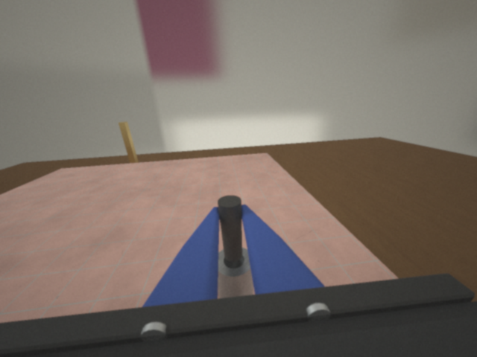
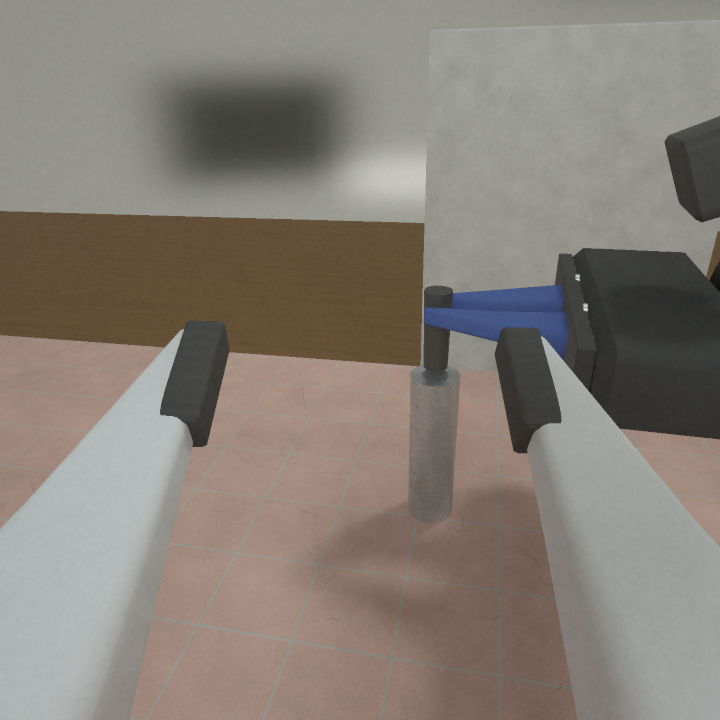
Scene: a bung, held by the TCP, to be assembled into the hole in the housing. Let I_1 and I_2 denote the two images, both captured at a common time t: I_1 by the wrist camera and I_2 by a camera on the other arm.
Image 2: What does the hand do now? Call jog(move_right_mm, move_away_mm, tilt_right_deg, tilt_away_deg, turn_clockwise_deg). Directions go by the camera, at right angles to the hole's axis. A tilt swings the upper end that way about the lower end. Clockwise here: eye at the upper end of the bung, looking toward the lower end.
jog(0.1, 0.1, 0, 0, 0)

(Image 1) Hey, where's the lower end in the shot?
(233, 254)

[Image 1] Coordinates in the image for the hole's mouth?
(233, 259)

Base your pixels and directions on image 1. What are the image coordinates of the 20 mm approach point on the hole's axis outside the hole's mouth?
(231, 231)

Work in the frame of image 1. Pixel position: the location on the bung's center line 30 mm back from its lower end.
(230, 208)

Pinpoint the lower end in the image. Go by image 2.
(435, 366)

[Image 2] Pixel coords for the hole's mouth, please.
(435, 374)

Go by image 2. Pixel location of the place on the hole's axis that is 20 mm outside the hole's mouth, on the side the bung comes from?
(437, 332)

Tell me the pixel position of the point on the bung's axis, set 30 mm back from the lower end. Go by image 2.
(438, 300)

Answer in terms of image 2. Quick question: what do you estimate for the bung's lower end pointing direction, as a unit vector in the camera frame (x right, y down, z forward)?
[0.02, 0.89, 0.45]

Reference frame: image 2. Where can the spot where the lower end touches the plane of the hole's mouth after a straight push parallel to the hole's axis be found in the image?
(435, 374)

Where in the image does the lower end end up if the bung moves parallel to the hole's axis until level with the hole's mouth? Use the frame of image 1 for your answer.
(233, 259)

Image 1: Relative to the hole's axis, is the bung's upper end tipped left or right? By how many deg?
0.0 degrees
